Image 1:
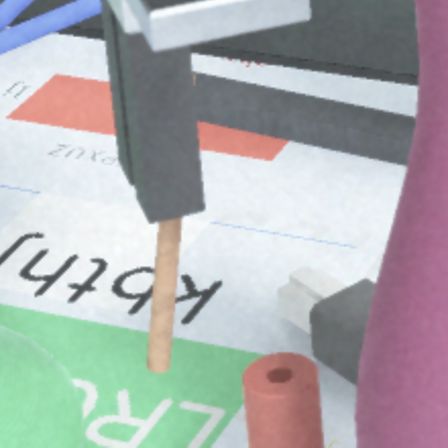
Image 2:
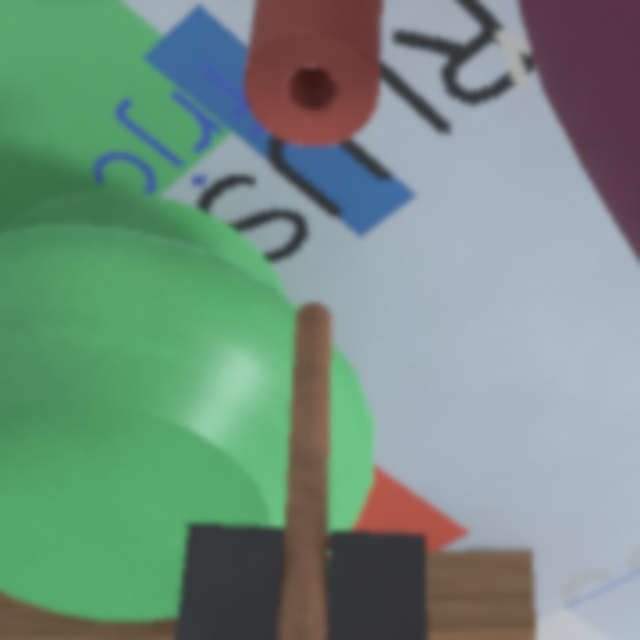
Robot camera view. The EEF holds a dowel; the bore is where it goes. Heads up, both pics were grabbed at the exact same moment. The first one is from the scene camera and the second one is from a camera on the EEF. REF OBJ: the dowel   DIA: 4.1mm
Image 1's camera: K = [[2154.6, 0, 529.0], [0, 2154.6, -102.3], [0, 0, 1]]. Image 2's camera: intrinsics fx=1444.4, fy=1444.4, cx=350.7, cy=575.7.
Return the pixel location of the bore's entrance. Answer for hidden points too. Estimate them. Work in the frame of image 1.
(280, 373)

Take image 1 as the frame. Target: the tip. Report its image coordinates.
(158, 366)

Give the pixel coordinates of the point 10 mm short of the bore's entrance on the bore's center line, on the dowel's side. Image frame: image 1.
(276, 327)

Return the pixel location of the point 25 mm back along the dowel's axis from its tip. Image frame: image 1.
(168, 244)

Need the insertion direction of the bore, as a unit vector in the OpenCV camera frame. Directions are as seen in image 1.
[0.03, 0.92, 0.40]

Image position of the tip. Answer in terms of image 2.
(313, 318)

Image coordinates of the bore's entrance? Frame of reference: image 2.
(311, 91)

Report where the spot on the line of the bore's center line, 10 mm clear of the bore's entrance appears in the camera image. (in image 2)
(305, 153)

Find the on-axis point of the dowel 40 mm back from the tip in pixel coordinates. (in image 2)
(304, 568)

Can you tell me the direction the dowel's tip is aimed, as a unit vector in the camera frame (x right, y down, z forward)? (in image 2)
[0.00, -0.69, 0.72]

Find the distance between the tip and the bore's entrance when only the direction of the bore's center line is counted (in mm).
9.4 mm

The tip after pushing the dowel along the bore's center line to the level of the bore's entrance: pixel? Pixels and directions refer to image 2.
(318, 261)

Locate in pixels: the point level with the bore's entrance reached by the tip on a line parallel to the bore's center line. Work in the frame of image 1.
(163, 409)

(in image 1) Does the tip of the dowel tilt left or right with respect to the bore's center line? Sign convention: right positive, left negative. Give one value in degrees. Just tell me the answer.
-9

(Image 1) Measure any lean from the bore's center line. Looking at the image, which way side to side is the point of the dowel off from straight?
Left

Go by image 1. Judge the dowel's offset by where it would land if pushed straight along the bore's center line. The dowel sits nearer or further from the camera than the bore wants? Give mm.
Nearer, 6.1 mm.

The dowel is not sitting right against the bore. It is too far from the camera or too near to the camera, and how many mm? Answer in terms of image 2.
Too far from the camera, by 22.2 mm.

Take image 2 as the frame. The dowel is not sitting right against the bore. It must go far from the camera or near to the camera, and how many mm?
Near to the camera, by 22.2 mm.
